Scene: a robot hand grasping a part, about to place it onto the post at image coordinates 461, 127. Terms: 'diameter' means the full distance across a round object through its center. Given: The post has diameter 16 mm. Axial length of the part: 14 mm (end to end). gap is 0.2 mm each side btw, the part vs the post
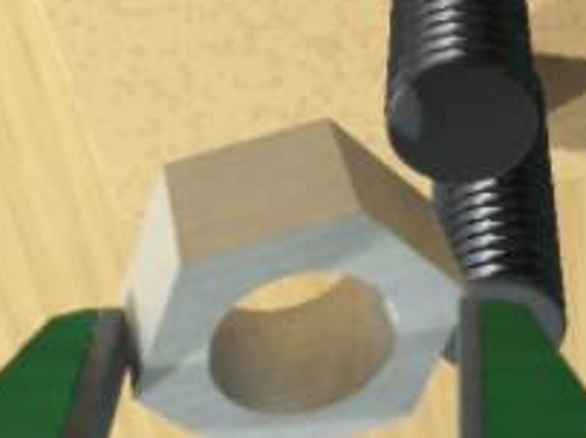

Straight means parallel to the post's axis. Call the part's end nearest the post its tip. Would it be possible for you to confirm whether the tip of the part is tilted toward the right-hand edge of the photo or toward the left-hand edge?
It is tilted toward the left-hand edge.
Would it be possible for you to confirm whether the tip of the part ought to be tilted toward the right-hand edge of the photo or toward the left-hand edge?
It ought to be tilted toward the right-hand edge.
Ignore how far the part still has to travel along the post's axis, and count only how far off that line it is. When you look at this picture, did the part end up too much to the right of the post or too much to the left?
left
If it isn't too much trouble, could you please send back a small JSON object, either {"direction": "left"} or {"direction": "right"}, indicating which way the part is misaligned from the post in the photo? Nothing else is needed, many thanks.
{"direction": "left"}
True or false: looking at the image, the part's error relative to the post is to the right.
False
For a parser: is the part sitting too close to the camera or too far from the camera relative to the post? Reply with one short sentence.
It is too far from the camera.
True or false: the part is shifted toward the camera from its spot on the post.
False
